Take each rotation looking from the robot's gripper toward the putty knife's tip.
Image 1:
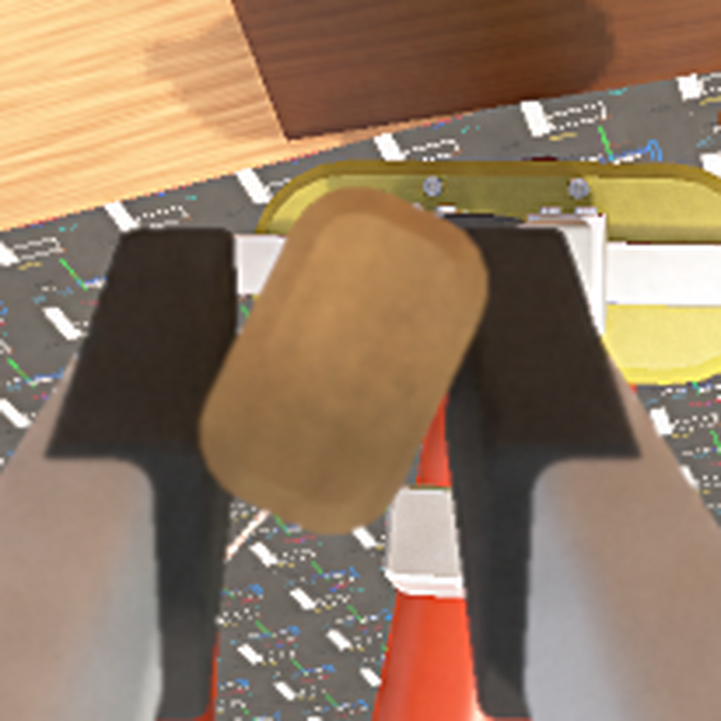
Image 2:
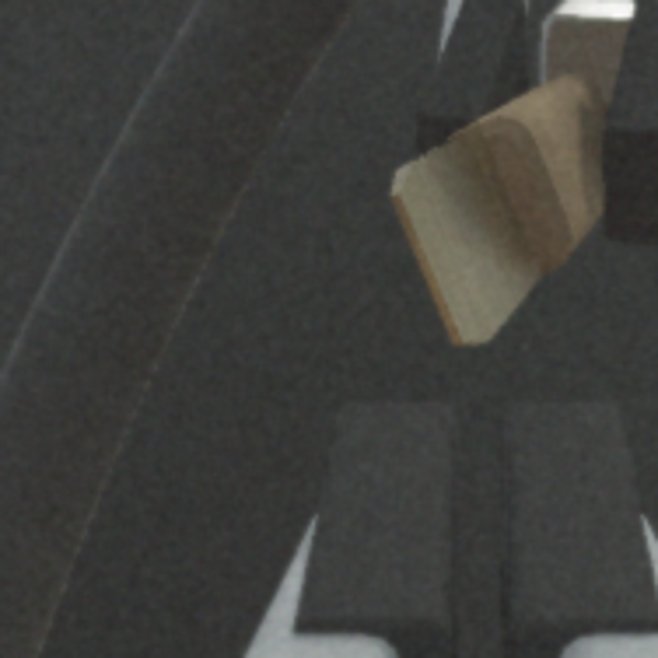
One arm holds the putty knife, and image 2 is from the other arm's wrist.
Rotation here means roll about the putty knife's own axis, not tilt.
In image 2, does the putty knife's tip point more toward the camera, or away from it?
Toward

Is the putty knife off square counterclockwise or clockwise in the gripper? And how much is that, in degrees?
Clockwise, 26 degrees

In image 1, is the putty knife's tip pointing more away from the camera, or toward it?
Away
